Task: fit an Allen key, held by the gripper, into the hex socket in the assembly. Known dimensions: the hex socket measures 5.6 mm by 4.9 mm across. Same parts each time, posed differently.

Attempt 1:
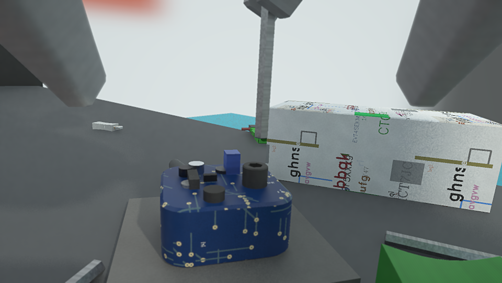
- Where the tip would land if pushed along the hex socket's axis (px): (259, 164)
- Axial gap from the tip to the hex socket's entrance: 10.4 mm

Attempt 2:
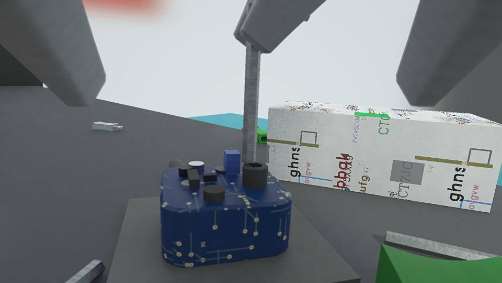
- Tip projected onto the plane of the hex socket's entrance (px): (248, 162)
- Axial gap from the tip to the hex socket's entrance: 0.1 mm

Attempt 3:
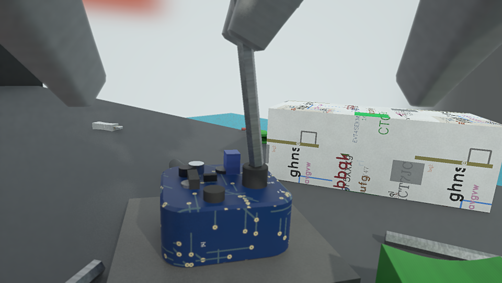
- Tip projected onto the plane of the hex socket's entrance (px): (256, 166)
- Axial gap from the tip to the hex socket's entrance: 0.5 mm

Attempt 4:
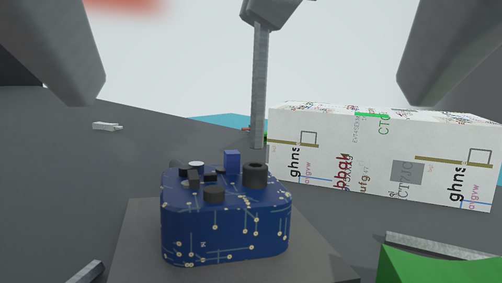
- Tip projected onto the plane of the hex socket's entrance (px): (255, 165)
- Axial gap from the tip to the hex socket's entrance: 6.5 mm

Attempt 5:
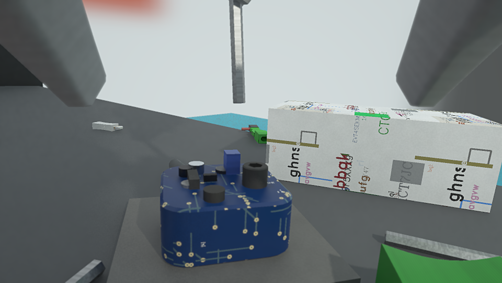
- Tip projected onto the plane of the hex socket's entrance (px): (237, 149)
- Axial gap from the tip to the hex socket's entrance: 20.1 mm

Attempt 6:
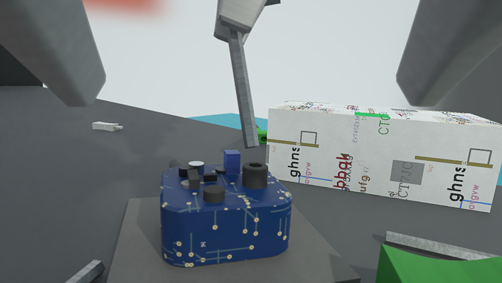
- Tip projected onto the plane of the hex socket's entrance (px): (251, 166)
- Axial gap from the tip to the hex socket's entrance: 6.9 mm

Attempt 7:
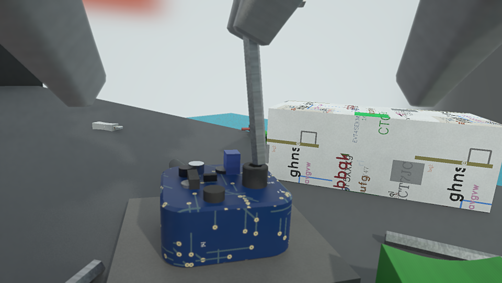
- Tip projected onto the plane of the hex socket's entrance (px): (259, 169)
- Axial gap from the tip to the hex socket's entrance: 2.1 mm

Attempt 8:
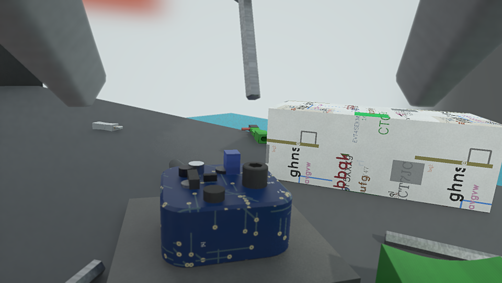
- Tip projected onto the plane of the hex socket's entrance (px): (250, 165)
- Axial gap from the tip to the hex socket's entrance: 24.5 mm
